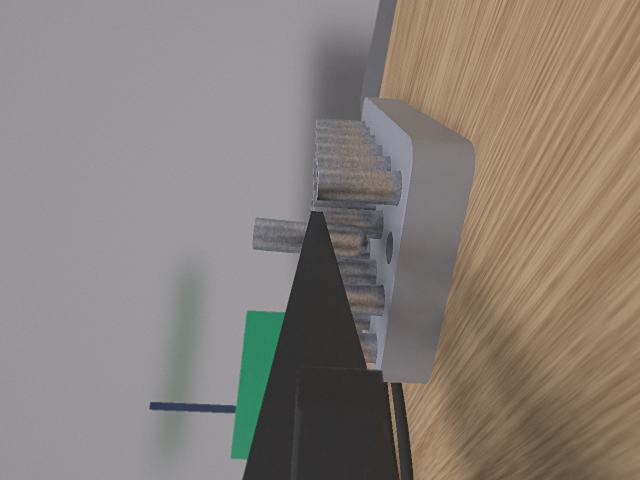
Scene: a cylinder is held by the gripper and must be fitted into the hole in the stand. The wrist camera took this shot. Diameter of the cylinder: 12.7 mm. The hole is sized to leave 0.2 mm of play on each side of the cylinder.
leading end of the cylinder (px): (367, 244)
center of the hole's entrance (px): (389, 247)
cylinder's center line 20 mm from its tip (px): (317, 239)
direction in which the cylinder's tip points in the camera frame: [0.99, 0.10, 0.05]
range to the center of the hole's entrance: 17.7 cm
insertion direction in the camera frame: [1.00, 0.06, 0.04]
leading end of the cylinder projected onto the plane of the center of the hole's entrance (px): (389, 245)
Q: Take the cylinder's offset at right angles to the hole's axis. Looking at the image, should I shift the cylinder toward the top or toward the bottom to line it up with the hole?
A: Shift it toward the bottom of the image.
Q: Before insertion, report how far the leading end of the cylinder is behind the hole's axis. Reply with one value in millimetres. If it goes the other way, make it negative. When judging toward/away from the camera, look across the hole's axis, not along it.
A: 1
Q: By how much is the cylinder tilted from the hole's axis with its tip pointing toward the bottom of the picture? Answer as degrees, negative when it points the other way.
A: 2
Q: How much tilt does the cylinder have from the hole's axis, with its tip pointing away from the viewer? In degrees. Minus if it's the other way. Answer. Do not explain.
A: 1
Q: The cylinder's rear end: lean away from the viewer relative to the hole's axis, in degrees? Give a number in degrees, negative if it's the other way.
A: -1
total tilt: 2°
